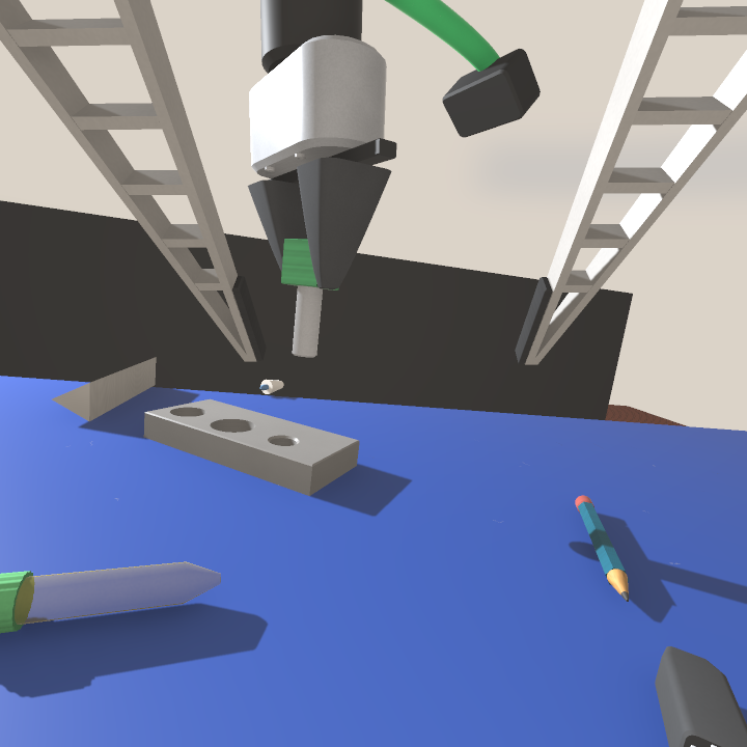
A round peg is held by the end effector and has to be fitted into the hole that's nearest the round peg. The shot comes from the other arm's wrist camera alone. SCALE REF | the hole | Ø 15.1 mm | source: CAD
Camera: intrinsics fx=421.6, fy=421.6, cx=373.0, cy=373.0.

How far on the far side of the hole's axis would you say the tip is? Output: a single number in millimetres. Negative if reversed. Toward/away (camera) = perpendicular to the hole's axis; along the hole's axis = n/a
1.5
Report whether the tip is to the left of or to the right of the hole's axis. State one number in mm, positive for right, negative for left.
7.0
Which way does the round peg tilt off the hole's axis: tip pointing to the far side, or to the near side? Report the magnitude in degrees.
near side, 1°
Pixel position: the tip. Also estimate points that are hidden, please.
(304, 355)
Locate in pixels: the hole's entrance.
(283, 440)
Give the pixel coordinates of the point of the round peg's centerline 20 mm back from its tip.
(307, 319)
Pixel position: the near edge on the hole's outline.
(282, 445)
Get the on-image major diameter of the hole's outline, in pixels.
28 px
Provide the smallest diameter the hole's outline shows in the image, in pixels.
9 px
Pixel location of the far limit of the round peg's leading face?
(304, 354)
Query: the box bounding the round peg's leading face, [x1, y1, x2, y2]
[293, 354, 314, 357]
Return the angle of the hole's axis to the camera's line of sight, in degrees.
70°
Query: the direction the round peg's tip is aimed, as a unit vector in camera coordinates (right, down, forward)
[-0.11, 0.98, 0.15]
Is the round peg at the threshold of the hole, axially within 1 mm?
no
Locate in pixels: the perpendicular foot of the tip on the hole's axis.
(291, 354)
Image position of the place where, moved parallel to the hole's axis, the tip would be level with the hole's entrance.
(296, 440)
